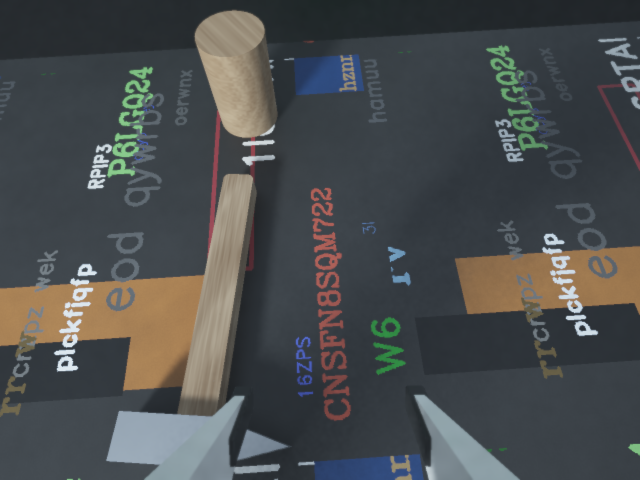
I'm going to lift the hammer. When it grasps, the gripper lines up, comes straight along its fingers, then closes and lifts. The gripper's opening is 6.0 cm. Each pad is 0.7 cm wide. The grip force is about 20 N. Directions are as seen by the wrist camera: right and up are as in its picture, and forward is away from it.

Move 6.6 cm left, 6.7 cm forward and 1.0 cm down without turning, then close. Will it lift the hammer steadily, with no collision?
Yes
